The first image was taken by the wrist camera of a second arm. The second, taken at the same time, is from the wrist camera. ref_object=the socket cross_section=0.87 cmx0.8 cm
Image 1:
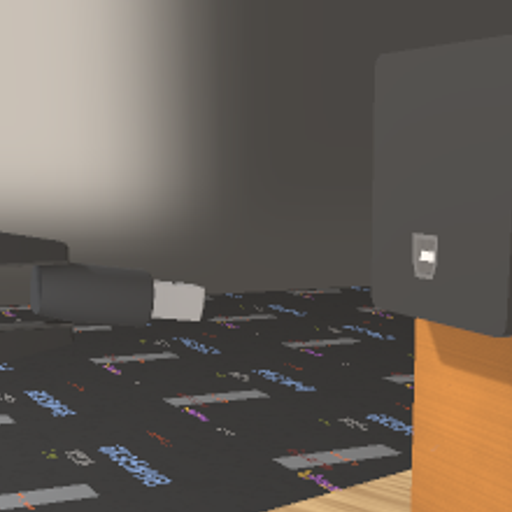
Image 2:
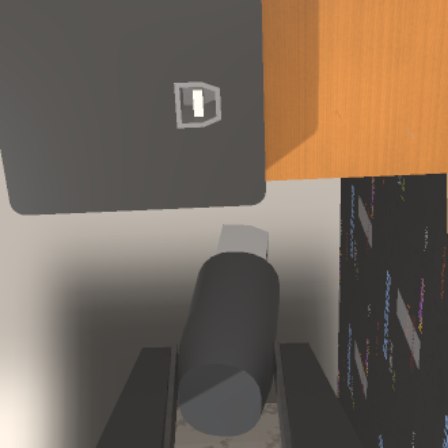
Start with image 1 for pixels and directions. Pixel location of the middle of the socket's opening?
(424, 256)
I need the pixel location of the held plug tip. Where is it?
(197, 302)
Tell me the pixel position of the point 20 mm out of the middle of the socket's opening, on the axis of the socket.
(350, 259)
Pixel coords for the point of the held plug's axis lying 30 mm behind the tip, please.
(61, 291)
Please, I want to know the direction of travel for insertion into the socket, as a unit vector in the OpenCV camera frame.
[0.89, -0.14, 0.44]
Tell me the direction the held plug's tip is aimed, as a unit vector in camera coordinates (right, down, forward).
[0.88, -0.01, 0.47]
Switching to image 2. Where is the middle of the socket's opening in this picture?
(198, 104)
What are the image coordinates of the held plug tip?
(246, 245)
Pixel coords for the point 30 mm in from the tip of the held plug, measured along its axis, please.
(224, 371)
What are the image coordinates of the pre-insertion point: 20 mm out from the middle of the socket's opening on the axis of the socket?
(196, 138)
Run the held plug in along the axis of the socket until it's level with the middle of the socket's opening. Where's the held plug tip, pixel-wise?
(236, 120)
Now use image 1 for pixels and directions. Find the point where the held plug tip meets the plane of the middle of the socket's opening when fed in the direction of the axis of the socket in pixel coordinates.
(414, 291)
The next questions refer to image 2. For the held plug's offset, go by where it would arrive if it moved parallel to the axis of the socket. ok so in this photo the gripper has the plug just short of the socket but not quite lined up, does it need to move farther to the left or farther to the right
farther to the left
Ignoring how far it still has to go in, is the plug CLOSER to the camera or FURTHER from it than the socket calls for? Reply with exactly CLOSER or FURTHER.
FURTHER
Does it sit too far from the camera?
Yes.
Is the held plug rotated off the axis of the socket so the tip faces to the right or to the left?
Right
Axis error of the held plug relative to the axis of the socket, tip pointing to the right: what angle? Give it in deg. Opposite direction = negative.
7
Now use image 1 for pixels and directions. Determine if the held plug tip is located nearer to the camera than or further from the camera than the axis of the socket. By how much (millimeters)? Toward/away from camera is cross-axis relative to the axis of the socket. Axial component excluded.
Further, 5.1 mm
